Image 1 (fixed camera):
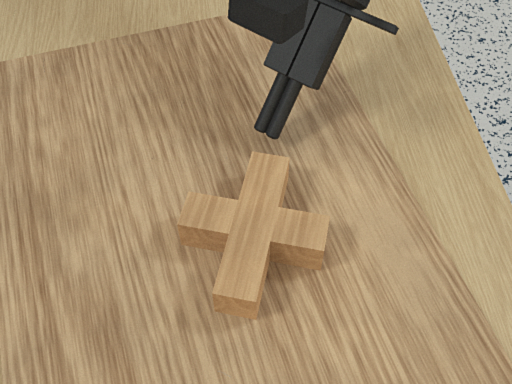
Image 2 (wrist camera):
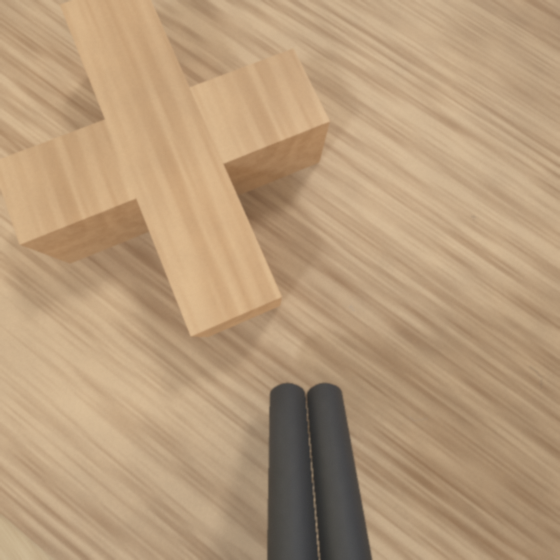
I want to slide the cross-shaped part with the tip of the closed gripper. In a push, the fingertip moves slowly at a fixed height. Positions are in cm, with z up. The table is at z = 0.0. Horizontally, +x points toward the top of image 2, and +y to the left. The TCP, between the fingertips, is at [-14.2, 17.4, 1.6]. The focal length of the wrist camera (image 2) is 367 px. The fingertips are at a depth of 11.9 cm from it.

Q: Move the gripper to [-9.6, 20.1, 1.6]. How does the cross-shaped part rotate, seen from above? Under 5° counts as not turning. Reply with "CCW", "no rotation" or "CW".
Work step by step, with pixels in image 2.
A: The push goes from [305, 390] to [225, 250].
In image 2, it goes mostly up.
The center of mass is at [175, 162].
The push's line passes through the center of mass.
Pushing up, through the center of mass, slides it with almost no turn.
Answer: no rotation

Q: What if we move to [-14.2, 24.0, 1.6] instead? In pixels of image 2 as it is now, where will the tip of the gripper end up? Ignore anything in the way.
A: [103, 391]

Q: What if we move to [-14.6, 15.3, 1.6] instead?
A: [371, 402]

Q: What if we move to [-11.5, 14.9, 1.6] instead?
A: [380, 307]
